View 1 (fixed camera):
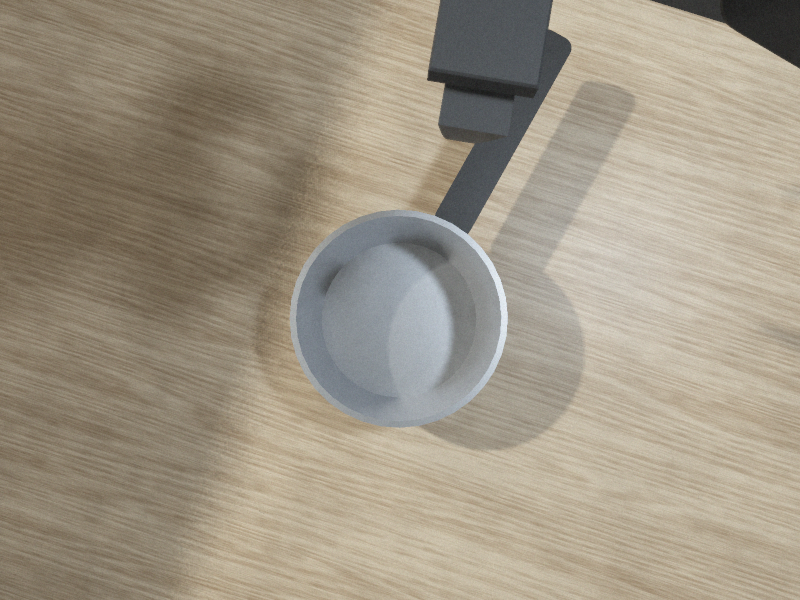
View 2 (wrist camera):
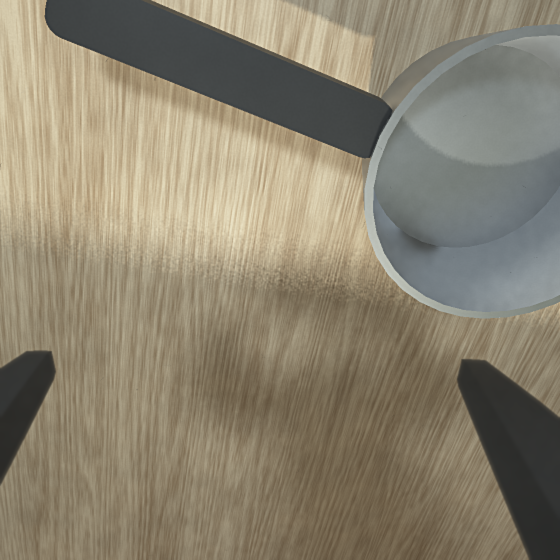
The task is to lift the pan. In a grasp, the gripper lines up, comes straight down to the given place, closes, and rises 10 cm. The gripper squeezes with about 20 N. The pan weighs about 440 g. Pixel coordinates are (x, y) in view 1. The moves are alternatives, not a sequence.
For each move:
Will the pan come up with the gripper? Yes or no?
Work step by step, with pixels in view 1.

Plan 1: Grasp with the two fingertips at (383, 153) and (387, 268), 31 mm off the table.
Way in: clear.
The fingers overlap it by 26 mm from their tips.
Width at the pads: 6 mm
Once gripped, the pads press on it about 5° from head-on.
Weight: about 440 g
Center of mass: (406, 305), 49 mm horizontally from the middle of where it's gripped
The pads can hold that.
Answer: Yes

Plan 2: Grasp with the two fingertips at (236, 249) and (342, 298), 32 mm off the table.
Way in: clear.
The fingers overlap it by 25 mm from their tips.
Width at the pads: 6 mm
Once gripped, the pads press on it about 10° from head-on.
Weight: about 440 g
Center of mass: (406, 305), 59 mm horizontally from the middle of where it's gripped
The pads can hold that.
Answer: Yes

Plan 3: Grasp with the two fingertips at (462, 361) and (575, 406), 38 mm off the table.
Way in: clear.
The fingers overlap it by 18 mm from their tips.
Width at the pads: 6 mm
Once gripped, the pads press on it about 5° from head-on.
Weight: about 440 g
Center of mass: (406, 305), 59 mm horizontally from the middle of where it's gripped
The pads can hold that.
Answer: Yes
